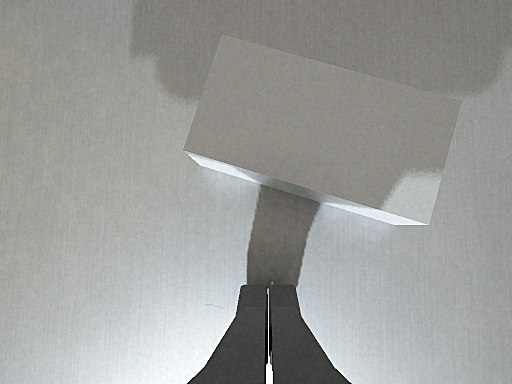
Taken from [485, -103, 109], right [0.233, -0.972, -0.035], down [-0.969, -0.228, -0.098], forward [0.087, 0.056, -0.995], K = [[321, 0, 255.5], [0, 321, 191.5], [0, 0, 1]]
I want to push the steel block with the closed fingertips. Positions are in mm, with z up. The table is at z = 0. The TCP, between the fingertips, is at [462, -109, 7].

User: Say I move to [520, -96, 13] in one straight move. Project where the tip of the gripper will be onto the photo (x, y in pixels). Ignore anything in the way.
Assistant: [269, 109]

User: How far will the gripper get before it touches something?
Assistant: About 30 mm

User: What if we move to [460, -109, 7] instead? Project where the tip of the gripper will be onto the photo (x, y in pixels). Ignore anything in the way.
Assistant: [266, 307]

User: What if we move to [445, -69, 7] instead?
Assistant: [130, 324]
